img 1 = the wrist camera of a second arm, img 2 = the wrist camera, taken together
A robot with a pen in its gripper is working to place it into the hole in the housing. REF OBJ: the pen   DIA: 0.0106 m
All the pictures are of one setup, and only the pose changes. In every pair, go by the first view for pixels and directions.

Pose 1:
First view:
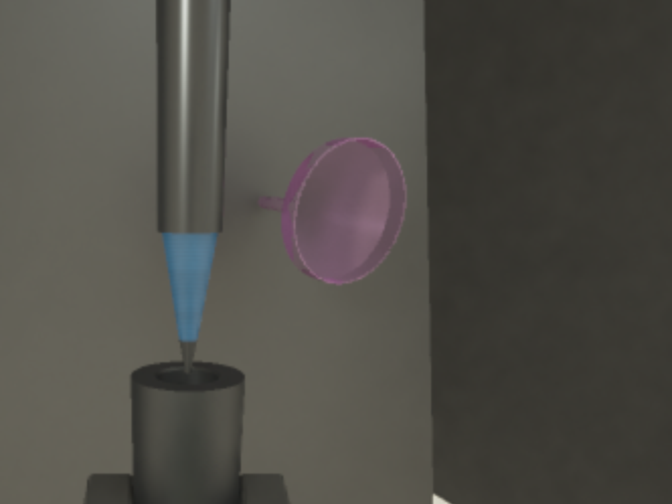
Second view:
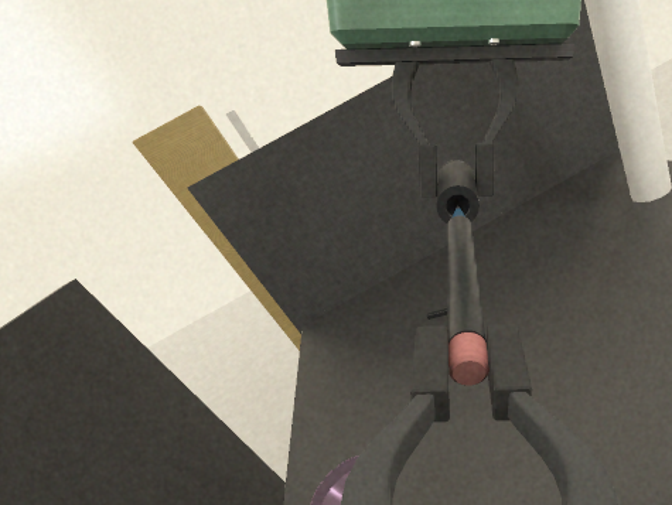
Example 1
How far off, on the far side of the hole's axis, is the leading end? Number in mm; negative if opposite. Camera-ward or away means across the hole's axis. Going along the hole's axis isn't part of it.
0.0
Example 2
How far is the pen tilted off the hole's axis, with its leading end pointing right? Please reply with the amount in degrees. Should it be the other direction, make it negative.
0
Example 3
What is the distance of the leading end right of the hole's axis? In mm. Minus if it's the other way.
0.0
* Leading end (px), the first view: (187, 372)

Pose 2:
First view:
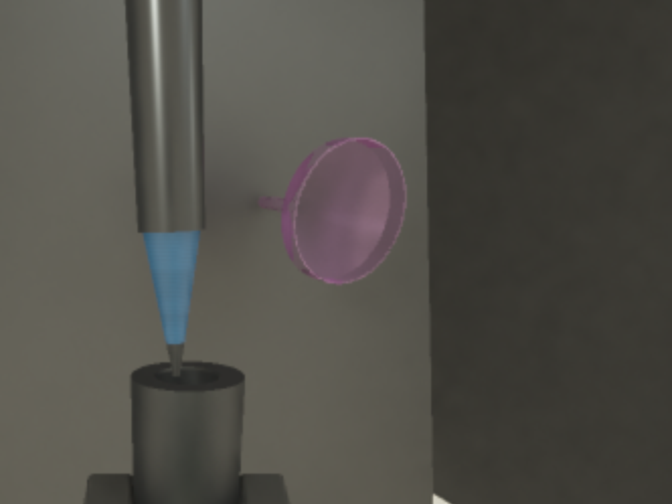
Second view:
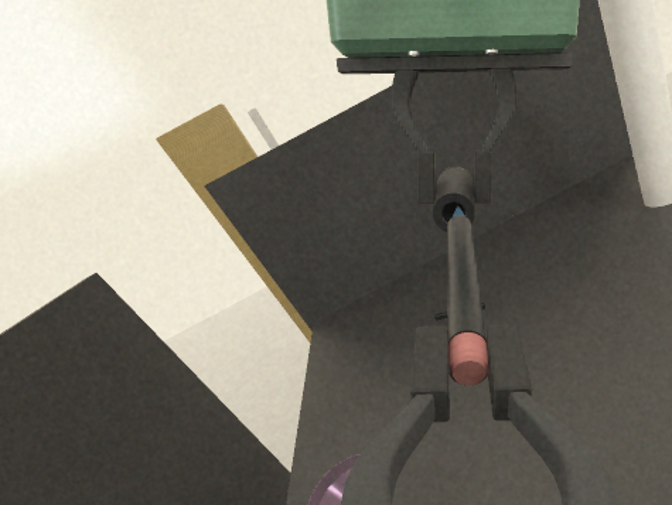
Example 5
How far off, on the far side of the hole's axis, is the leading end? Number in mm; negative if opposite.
-3.8
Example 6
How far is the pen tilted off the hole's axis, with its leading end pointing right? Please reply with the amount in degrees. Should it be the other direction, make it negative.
2
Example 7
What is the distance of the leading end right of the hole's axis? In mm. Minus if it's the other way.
-2.0
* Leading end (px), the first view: (176, 375)

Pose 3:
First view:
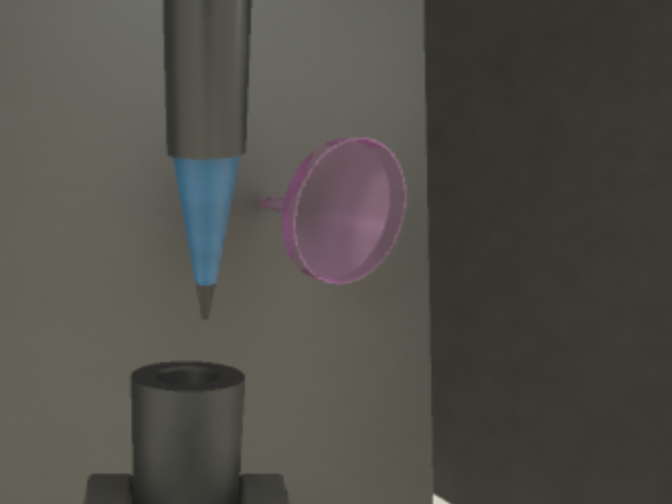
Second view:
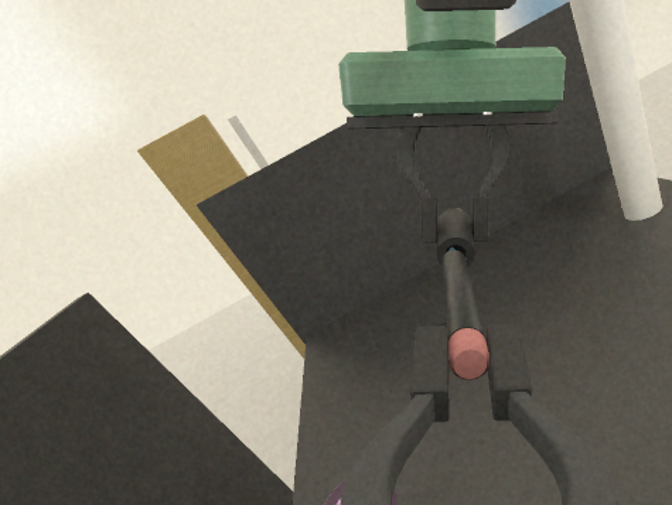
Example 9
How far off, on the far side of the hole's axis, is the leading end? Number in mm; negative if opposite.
-9.6
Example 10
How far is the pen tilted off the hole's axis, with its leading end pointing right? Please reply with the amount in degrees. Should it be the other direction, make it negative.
1
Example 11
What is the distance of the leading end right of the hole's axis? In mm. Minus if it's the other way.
2.7
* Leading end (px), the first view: (205, 318)

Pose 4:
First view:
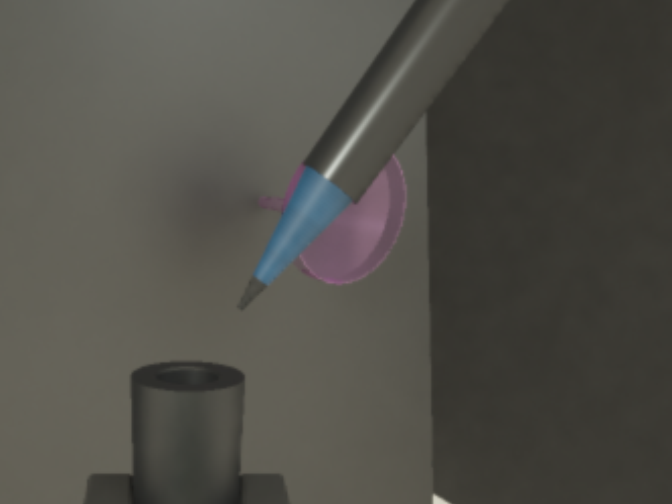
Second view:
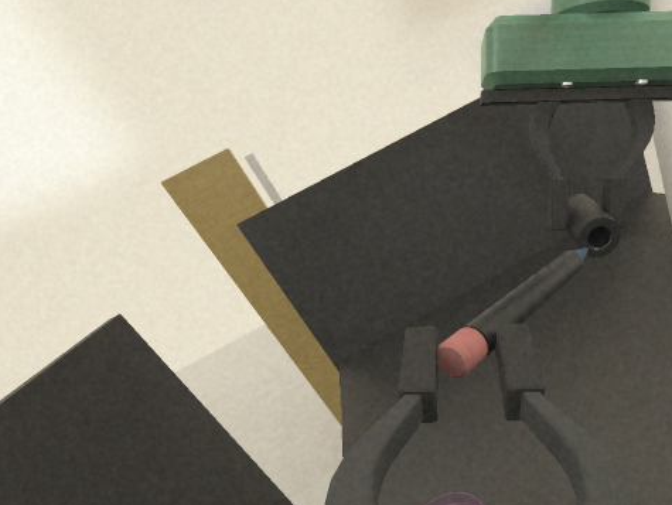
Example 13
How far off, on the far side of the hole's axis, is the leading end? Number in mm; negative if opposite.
1.2
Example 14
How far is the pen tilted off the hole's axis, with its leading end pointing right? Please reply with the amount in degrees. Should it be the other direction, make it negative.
-34
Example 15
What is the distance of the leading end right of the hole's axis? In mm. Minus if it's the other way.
8.6
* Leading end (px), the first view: (239, 308)

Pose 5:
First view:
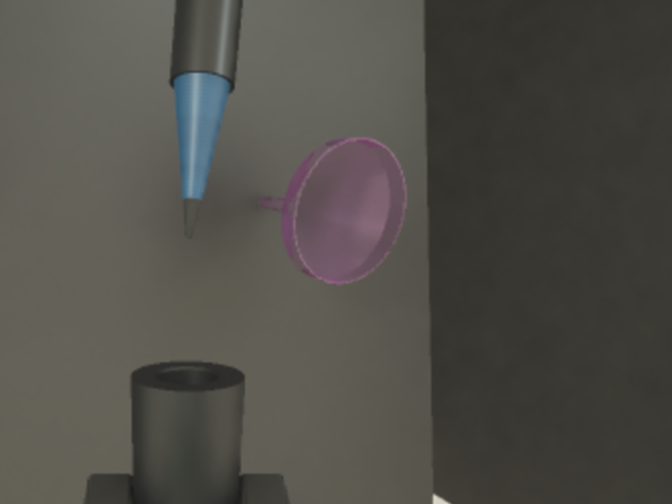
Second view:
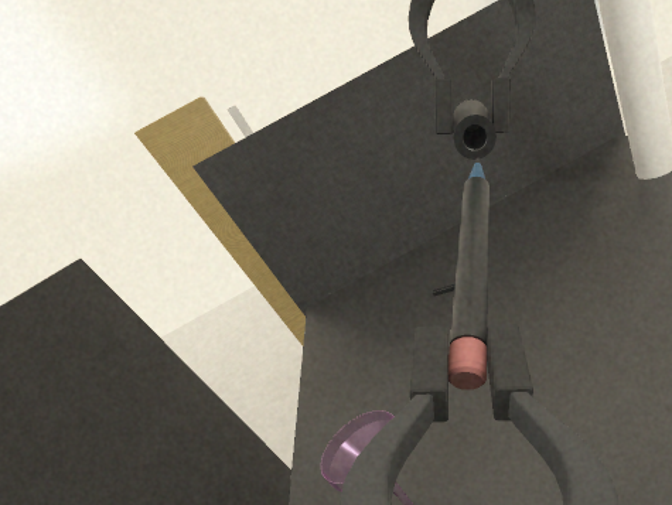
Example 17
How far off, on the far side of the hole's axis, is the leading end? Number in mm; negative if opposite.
3.5
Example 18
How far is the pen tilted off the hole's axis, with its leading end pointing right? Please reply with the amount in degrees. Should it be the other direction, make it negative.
-4
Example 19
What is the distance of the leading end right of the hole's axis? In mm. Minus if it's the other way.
-0.2
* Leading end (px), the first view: (188, 236)

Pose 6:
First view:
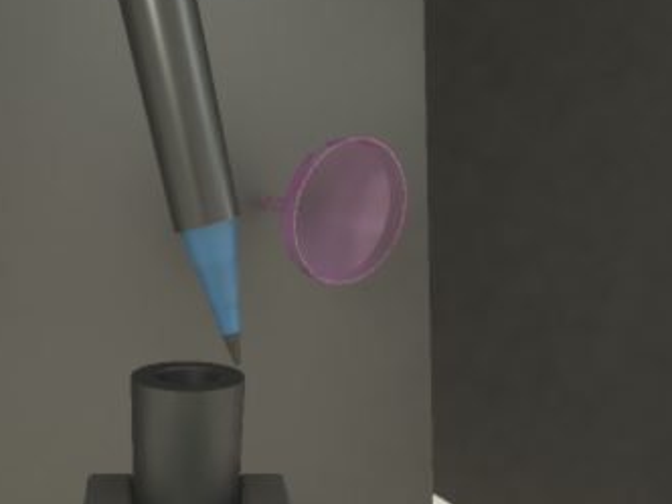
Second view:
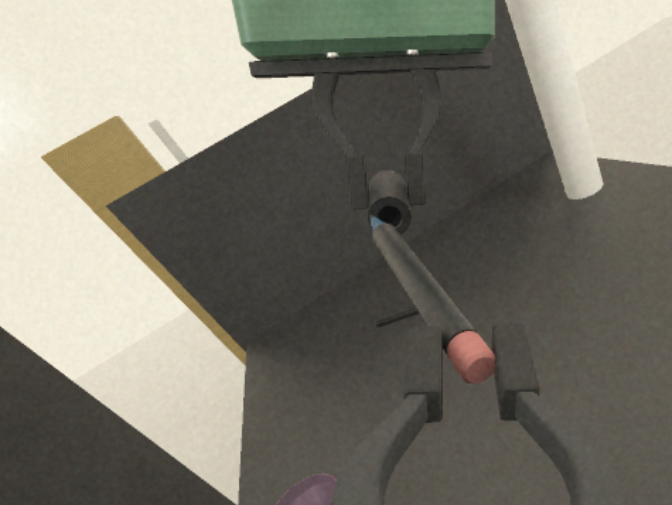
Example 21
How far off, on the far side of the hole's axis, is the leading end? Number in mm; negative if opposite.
-2.0
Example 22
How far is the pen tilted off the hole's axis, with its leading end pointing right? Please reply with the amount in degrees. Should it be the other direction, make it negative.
15
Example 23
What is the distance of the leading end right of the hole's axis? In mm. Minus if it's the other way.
8.6
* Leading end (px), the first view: (237, 364)
